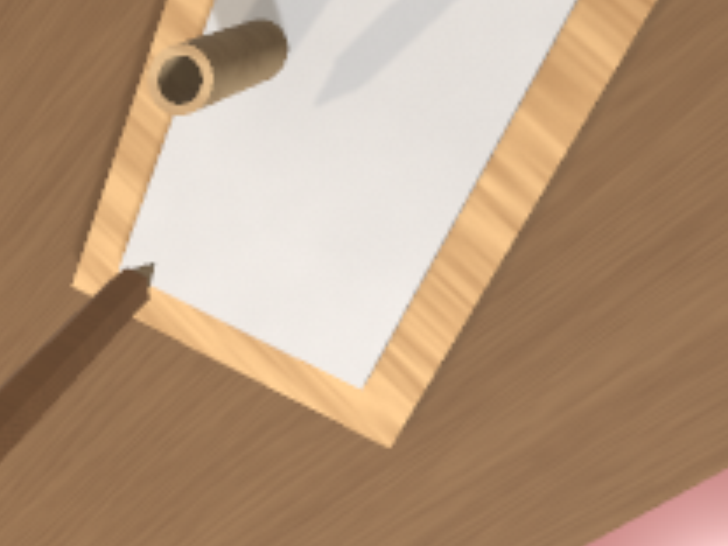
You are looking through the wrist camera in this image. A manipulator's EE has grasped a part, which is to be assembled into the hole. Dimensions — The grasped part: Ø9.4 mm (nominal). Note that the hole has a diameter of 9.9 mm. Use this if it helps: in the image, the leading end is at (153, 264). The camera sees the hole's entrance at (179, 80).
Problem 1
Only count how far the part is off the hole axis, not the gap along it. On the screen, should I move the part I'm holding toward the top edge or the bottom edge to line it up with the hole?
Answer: top

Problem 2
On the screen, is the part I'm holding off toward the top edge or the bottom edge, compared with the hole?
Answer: bottom

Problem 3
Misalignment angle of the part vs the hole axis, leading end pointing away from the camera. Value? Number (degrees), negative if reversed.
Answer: 4

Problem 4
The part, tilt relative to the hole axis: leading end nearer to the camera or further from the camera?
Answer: Further

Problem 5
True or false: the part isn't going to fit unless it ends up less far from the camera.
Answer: True

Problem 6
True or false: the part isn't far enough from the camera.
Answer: False

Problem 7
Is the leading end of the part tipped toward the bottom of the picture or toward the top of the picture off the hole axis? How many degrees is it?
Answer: 5° up

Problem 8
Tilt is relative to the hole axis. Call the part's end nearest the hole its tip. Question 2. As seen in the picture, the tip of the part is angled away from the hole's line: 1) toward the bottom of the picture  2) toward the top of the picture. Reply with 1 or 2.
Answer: 2

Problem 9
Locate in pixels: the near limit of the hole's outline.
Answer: (200, 68)

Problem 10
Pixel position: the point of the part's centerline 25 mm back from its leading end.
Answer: (115, 303)

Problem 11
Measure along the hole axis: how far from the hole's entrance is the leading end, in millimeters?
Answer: 3.3 mm

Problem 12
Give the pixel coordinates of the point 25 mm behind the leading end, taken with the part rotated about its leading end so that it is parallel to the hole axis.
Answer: (102, 297)

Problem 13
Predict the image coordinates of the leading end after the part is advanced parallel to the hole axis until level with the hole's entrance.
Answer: (159, 260)

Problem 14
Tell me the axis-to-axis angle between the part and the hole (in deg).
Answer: 7
